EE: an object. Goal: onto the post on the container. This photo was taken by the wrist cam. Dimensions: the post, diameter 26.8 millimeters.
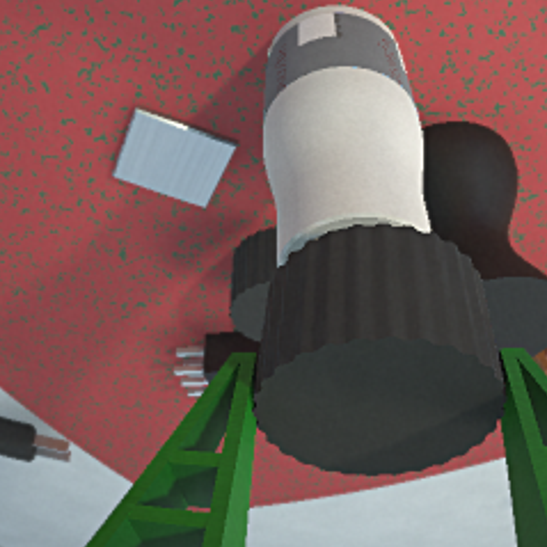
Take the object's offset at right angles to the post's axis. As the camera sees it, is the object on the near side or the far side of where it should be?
the near side
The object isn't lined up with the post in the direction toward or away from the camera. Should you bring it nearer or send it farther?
Farther
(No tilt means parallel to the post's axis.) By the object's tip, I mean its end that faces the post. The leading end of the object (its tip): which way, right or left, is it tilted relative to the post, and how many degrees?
Right, 4°
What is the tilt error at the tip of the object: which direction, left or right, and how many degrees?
Right, 4°
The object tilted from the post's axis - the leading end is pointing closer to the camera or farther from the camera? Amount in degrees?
Farther, 7°
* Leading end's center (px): (375, 306)
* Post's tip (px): (357, 271)
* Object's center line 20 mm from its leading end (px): (379, 412)
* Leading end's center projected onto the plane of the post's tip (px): (369, 262)
